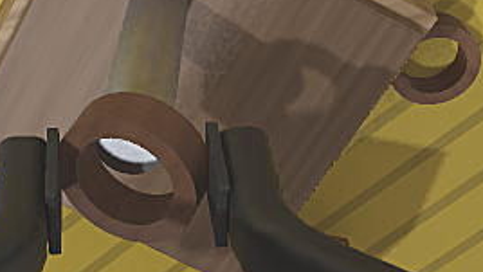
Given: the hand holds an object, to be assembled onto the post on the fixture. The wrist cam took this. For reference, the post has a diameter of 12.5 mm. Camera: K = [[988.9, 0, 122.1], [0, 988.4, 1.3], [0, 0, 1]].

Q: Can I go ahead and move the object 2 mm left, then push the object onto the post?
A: No. Tilt the object's rear end 15° right and 9° to the near side, pivoting on its leading end. Then make that move, and guide it straight on.
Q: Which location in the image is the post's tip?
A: (131, 141)
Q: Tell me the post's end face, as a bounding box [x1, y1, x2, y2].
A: [92, 107, 170, 174]
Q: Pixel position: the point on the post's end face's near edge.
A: (137, 107)
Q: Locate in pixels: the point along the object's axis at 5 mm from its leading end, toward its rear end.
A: (130, 172)
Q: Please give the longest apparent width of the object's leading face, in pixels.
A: 146
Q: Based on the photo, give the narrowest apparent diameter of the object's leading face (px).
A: 106
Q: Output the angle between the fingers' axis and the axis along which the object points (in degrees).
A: 25
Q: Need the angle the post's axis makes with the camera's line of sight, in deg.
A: 32
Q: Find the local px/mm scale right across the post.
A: 6.3
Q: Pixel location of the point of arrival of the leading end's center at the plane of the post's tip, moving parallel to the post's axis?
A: (144, 141)
